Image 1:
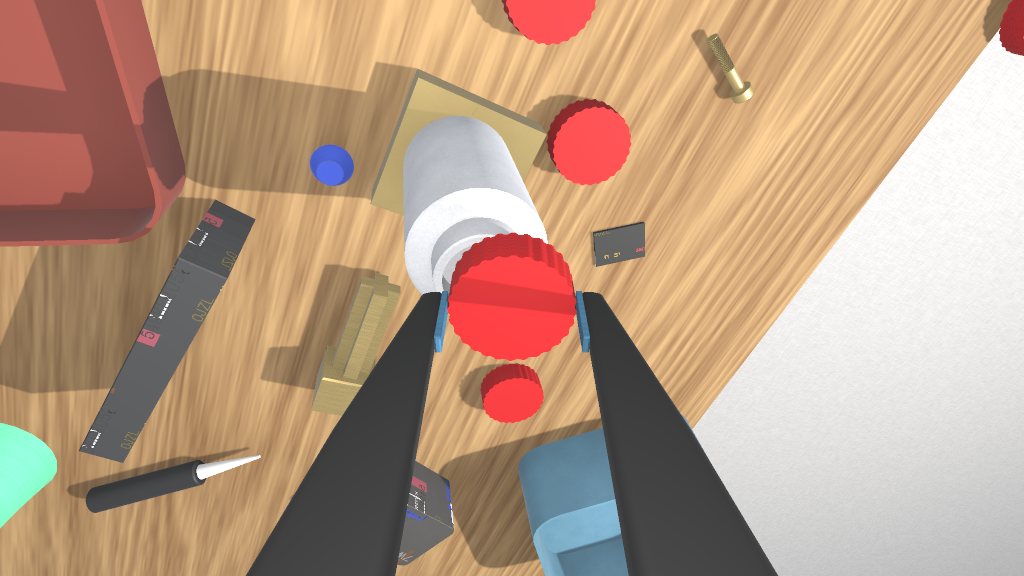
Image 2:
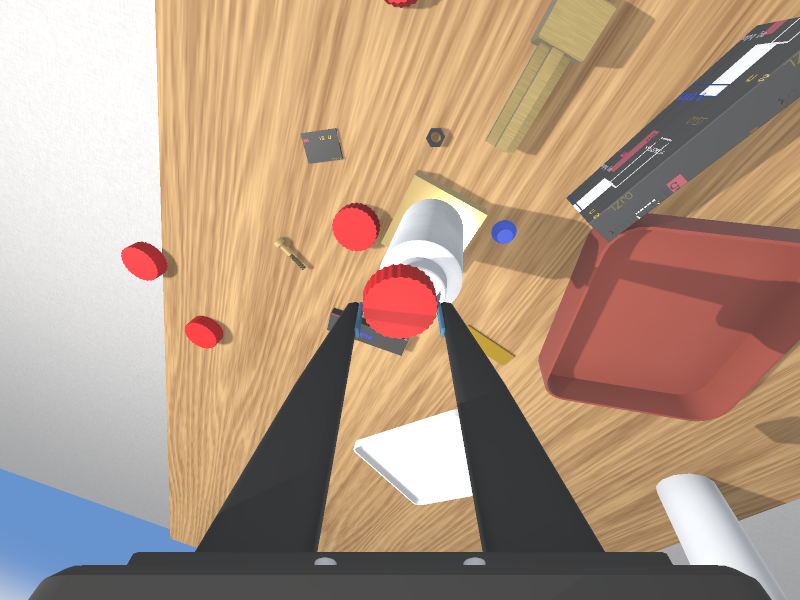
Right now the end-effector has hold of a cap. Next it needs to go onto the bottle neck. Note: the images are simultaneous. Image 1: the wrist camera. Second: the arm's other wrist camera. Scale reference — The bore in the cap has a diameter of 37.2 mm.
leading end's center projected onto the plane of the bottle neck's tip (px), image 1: [509, 278]
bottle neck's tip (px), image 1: [483, 279]

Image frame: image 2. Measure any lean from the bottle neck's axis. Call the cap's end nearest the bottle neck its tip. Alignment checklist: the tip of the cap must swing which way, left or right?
right
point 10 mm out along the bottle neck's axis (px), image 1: [486, 295]
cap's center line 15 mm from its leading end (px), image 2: [399, 309]
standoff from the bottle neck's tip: 5 mm
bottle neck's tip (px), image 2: [416, 293]
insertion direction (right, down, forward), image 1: [-0.16, -0.54, 0.82]
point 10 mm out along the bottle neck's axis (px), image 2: [414, 302]
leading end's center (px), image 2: [399, 295]

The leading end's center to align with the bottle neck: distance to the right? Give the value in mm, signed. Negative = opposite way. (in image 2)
9

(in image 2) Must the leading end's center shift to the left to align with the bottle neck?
no
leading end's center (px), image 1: [512, 286]
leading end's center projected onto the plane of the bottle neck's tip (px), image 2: [401, 291]
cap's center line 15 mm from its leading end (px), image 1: [512, 311]

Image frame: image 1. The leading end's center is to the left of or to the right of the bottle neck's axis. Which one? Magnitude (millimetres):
right, 9 mm

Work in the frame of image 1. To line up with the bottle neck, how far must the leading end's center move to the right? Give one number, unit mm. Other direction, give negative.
-9

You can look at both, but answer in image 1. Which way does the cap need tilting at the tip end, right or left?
Left

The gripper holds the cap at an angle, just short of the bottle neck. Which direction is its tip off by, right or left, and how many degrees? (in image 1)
Right, 9 degrees
